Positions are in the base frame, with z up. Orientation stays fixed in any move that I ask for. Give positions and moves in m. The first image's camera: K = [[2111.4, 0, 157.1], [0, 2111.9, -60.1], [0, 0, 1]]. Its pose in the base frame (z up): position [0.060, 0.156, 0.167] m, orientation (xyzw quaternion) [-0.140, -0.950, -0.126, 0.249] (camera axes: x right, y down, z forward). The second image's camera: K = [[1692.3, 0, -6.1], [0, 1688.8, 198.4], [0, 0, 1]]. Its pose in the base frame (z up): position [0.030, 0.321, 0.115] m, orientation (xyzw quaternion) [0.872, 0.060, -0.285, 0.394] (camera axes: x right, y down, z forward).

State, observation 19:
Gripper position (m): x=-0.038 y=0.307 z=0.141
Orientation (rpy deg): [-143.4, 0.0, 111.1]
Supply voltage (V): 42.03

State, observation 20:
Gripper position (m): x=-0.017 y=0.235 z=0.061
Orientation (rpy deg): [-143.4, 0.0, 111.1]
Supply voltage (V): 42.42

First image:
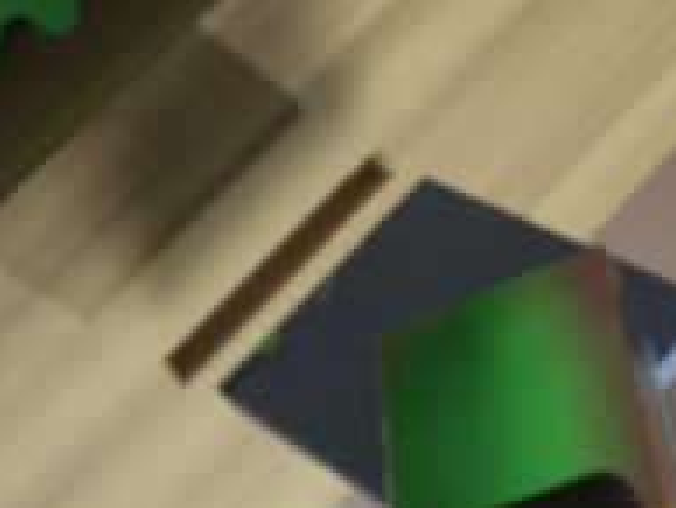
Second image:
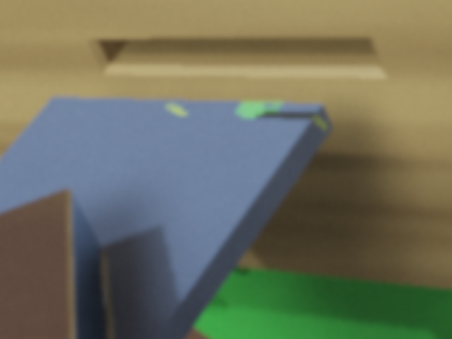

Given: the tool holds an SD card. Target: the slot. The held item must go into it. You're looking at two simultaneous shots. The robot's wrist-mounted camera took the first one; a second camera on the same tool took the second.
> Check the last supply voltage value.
42.42 V
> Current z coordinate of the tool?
0.061
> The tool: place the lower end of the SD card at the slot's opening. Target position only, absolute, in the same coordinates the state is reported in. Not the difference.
x=-0.017 y=0.235 z=0.055
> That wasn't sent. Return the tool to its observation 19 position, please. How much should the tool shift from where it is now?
x=-0.021 y=0.072 z=0.080
